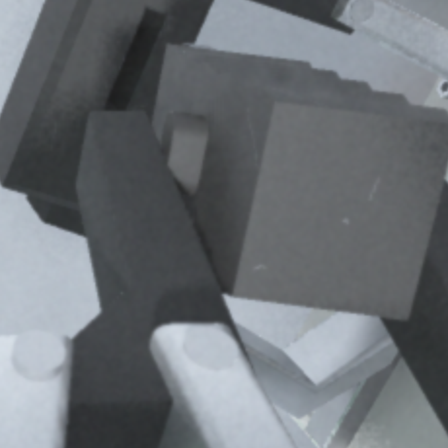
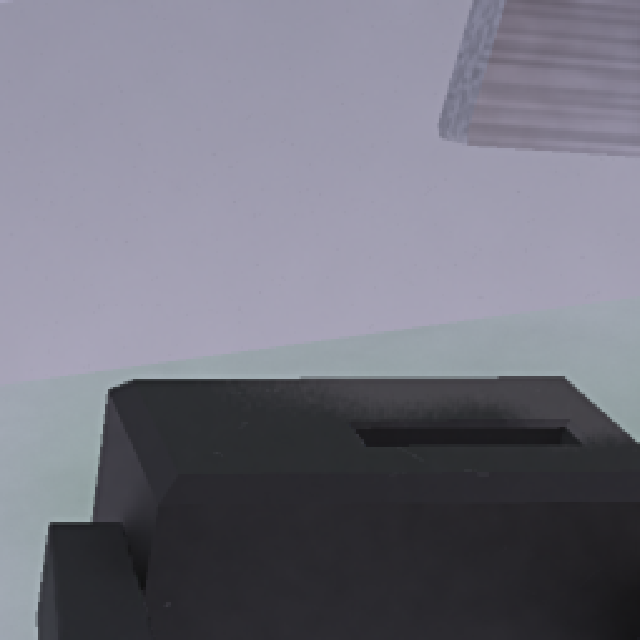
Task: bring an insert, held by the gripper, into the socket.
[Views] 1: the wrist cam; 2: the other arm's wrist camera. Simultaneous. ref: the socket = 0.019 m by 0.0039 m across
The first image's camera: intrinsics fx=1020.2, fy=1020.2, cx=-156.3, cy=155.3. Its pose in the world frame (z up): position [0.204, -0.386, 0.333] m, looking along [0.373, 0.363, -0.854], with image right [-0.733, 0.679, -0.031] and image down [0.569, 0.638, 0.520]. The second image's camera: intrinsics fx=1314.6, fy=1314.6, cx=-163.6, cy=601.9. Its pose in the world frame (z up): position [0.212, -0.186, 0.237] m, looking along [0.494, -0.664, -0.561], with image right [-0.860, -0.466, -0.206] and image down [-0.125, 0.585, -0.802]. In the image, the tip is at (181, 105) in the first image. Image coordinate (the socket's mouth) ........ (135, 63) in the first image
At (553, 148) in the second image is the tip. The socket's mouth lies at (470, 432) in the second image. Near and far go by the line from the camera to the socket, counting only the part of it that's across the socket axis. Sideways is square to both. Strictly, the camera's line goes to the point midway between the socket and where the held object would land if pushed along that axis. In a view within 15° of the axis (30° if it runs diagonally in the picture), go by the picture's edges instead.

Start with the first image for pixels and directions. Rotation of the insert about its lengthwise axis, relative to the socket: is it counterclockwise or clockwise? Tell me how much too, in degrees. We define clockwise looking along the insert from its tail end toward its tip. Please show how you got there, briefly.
Across its tip, its midline runs from (170, 162) to (193, 46)
Matched to the socket, that would run from (159, 159) to (204, 49)
So it's rolled about 11° counterclockwise
=> Counterclockwise, 11 degrees
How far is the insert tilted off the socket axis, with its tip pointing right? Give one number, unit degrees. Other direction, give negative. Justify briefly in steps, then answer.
Tip at (181, 105)
50 mm back along its center line: (305, 188)
If it were straight, that would be at (340, 245)
The difference has a component of 41.4 px left
At about 9.57 px/mm, that's 41.4 / 9.57 = 4.3 mm
Its tail end leans asin(4.3 / 50) = 5° that way, so its tip points right
=> 5
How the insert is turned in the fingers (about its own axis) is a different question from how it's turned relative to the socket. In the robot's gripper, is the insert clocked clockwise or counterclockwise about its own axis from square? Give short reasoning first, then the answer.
Across its tip, its midline runs from (170, 162) to (193, 46)
Square in the fingers, that would run from (178, 162) to (185, 46)
So it's rolled about 8° clockwise
=> Clockwise
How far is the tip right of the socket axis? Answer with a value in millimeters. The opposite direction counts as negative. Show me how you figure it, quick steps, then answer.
Tip at (181, 105), socket at (135, 63)
Gap along the axis ≈ 24.3 mm
Pushed straight in, it lands at (135, 64)
Its miss has a component of 0.3 px left
Scale that way ≈ 5.75 px/mm
Offset = 0.3 / 5.75 = 0.1 mm
=> -0.1
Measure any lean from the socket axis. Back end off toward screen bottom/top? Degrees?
Toward screen top, 7°
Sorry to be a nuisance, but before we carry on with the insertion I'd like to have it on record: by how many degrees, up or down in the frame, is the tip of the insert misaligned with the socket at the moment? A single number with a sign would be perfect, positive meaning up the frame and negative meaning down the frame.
-7°
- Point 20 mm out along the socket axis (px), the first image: (172, 96)
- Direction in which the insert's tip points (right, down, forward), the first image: [0.07, -0.22, 0.97]
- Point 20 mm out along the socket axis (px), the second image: (537, 204)
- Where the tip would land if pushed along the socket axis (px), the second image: (469, 432)
